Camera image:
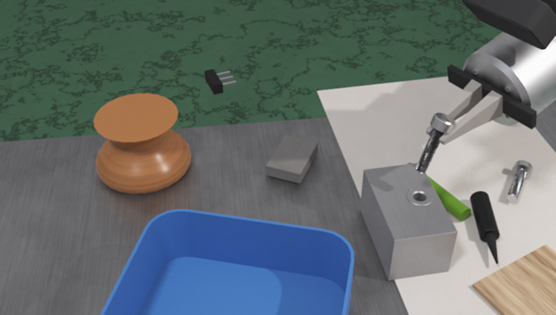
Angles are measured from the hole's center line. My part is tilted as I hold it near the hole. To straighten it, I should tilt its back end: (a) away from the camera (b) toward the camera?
b
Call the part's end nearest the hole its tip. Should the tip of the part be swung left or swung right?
It should be swung right.
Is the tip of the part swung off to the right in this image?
No.
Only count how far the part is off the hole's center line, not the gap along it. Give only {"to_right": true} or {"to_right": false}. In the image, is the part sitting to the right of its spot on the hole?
{"to_right": false}
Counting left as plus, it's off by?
3.4 mm
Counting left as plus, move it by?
-3.4 mm
